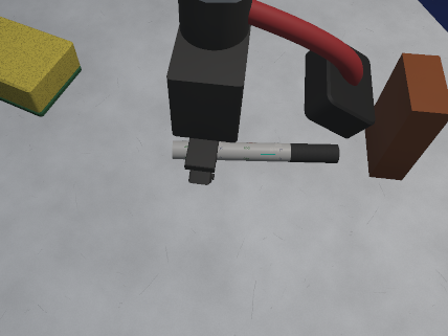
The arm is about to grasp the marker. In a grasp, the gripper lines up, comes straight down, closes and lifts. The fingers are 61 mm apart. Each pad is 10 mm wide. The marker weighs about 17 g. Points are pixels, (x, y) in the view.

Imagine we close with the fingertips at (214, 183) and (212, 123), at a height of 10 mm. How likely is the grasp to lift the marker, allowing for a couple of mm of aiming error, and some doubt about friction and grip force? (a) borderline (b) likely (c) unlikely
a
